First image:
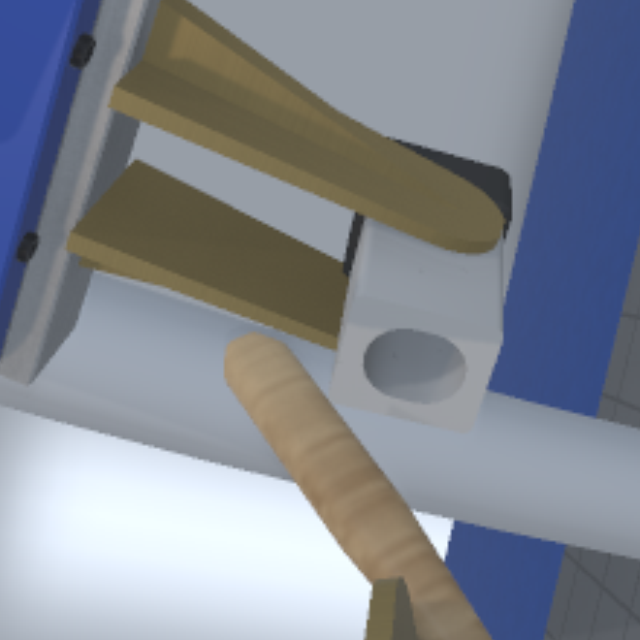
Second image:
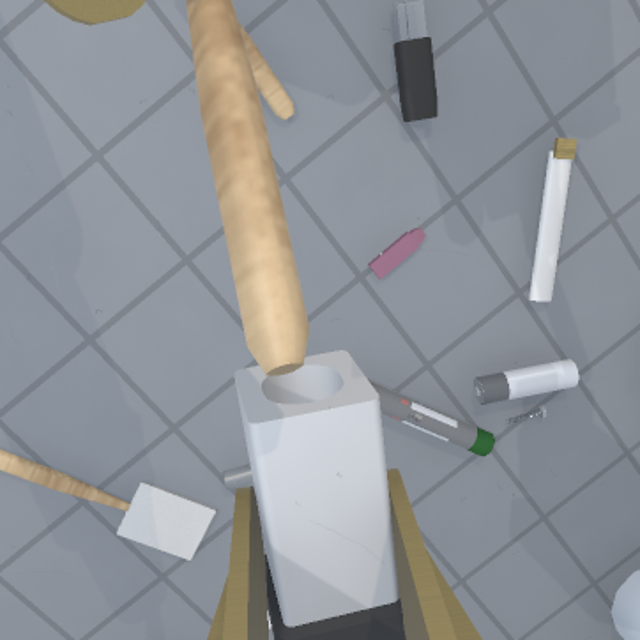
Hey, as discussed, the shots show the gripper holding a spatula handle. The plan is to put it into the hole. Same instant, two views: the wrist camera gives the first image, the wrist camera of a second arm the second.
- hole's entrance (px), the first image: (414, 367)
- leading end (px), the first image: (244, 346)
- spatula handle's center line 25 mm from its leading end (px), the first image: (333, 468)
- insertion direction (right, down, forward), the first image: [-0.04, -0.58, 0.81]
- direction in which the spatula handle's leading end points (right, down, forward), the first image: [-0.56, -0.61, 0.55]
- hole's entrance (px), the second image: (301, 383)
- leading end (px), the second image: (284, 369)
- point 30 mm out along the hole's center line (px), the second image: (273, 186)
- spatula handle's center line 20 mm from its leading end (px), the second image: (252, 215)
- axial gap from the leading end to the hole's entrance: 12.2 mm
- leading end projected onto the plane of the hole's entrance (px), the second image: (298, 458)
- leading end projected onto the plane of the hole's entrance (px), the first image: (258, 299)
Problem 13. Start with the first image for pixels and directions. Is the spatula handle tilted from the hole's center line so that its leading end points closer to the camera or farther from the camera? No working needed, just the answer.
closer
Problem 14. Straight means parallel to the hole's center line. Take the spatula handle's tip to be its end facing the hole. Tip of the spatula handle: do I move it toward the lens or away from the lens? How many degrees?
Away from the lens, 3°
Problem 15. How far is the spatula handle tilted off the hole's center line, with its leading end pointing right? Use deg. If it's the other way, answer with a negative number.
-34
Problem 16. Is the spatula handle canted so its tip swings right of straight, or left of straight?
Left
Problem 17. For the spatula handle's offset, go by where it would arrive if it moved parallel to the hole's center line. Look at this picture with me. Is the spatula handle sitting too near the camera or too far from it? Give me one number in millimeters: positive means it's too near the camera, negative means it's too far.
+6.3 mm
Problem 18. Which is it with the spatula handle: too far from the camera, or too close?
Too close to the camera, 6.3 mm.
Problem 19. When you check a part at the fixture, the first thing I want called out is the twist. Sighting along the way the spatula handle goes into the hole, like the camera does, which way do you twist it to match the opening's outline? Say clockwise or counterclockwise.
clockwise
